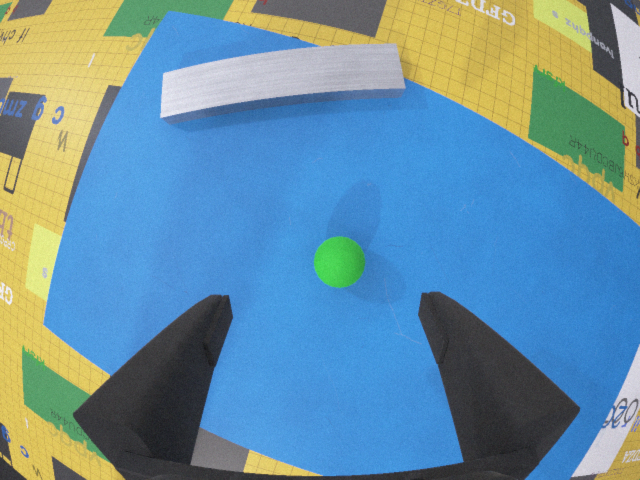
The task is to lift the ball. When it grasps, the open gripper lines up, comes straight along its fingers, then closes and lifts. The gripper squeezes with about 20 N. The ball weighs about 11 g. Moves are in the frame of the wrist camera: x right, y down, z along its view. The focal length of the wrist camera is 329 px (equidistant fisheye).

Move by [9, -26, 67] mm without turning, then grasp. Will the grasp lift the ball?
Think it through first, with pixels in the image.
Open fingertips: [274, 242] and [402, 240]
Their height above the table: 27 mm
Way in: clear.
The fingers overlap it by 8 mm from their tips.
They meet a corner or a slope.
That's too steep for friction to hold.
Answer: No
